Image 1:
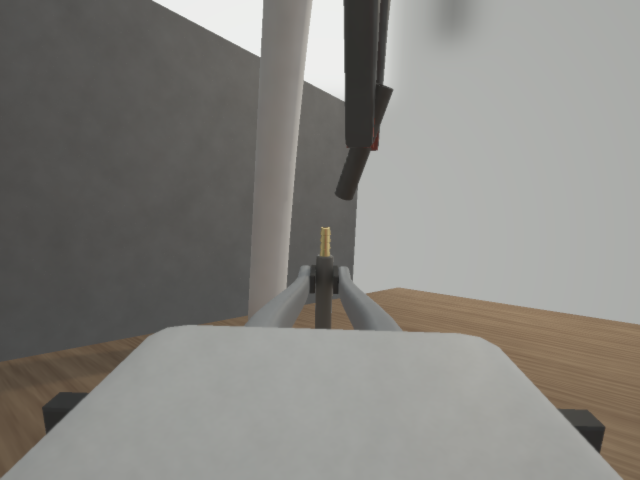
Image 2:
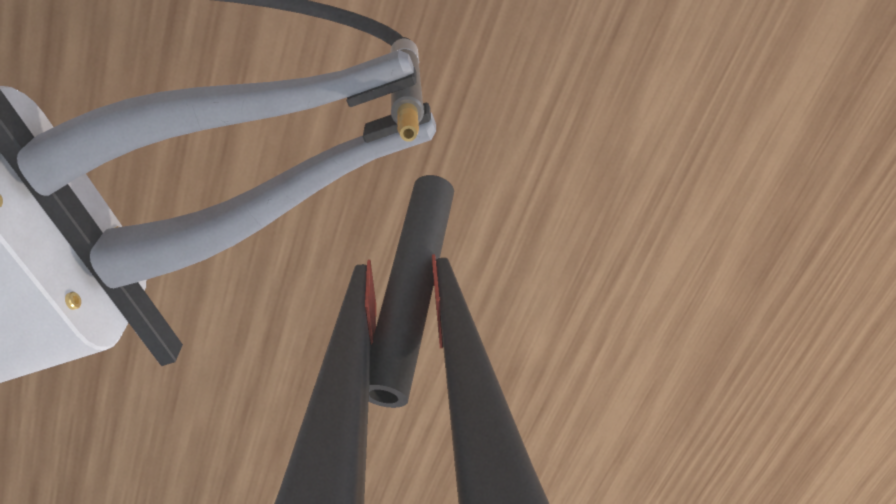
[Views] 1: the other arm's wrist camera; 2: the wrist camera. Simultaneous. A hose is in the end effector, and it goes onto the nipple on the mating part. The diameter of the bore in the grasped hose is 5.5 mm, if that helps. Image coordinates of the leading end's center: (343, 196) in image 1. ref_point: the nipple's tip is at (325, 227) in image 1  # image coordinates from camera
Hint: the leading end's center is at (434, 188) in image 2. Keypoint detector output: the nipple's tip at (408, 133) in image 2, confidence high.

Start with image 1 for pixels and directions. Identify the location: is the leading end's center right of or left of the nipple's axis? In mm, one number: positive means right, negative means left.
8.1

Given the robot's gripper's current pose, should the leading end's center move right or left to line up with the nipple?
left

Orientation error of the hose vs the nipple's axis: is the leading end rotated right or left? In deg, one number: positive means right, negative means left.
-16

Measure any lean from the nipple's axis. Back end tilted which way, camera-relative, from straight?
Toward the camera.

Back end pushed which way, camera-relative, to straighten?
Away from the camera.

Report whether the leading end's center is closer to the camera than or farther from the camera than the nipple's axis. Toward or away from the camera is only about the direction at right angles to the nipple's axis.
farther

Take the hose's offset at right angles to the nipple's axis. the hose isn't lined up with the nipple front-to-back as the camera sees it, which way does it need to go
forward, toward the camera
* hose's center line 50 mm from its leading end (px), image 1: (382, 87)
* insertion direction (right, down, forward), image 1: [-0.02, 0.99, 0.16]
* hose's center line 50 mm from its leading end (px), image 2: (384, 393)
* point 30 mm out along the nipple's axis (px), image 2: (411, 192)
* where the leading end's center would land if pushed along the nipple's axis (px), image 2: (431, 159)
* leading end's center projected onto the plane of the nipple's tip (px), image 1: (342, 227)
